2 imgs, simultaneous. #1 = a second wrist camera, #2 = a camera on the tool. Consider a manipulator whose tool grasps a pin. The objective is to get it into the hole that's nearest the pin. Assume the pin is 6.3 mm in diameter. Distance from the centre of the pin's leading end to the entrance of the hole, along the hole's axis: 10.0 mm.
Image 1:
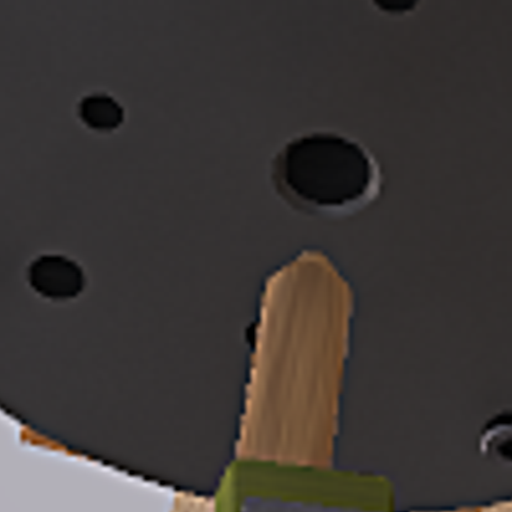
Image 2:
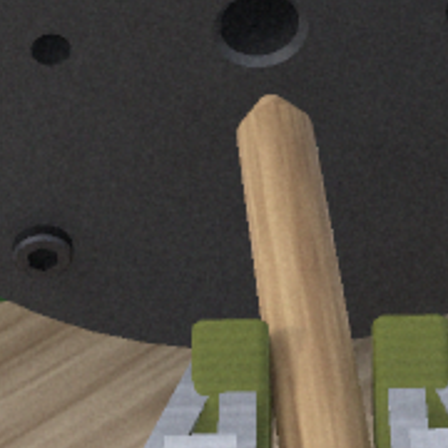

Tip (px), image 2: (270, 104)
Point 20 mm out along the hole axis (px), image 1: (299, 354)
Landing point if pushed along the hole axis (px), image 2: (258, 30)
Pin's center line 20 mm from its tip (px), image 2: (297, 275)
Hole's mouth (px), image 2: (260, 29)
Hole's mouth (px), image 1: (326, 176)
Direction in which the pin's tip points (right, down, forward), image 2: [-0.13, -0.64, 0.76]
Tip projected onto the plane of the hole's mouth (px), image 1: (326, 178)
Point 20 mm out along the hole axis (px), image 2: (285, 184)
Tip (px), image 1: (313, 263)
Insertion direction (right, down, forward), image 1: [0.10, -0.65, 0.75]
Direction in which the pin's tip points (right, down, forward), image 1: [0.10, -0.66, 0.75]
